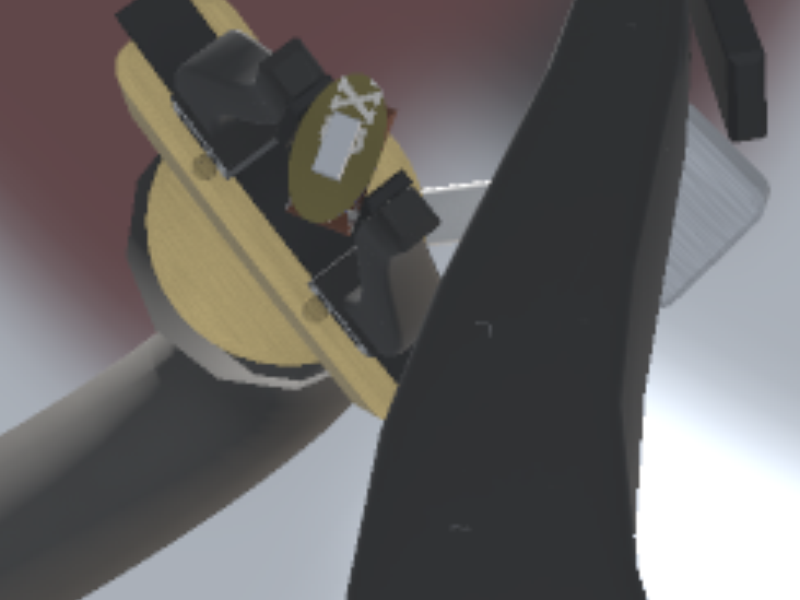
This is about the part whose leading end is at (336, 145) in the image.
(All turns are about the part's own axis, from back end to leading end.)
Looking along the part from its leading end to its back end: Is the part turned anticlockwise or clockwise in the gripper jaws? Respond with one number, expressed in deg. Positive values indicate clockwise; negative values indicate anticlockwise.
-31
